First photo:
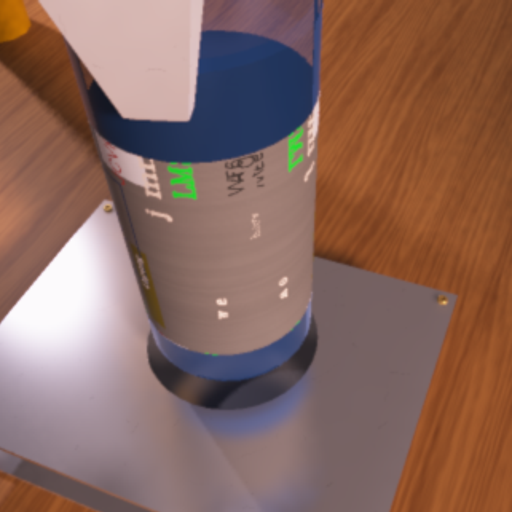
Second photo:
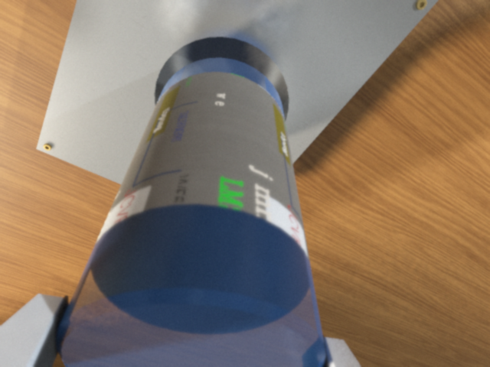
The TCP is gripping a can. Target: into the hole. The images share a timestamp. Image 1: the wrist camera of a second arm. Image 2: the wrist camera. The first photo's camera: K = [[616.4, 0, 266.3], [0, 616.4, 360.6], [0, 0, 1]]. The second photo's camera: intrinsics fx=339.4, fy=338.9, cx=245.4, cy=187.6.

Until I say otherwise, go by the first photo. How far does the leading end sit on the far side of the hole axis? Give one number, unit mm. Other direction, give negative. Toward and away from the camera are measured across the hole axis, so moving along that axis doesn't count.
0
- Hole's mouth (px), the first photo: (231, 335)
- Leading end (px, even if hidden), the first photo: (231, 317)
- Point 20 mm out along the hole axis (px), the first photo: (227, 304)
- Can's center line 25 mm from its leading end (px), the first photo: (226, 274)
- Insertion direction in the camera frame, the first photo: [0.03, 0.58, 0.82]
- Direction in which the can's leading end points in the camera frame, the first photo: [0.03, 0.58, 0.82]
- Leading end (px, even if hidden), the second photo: (221, 118)
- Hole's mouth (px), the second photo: (222, 106)
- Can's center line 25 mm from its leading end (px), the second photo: (218, 145)
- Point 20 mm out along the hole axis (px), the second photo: (219, 125)
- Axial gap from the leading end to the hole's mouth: 12 mm
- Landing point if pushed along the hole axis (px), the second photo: (222, 108)
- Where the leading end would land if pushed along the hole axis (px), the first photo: (233, 335)
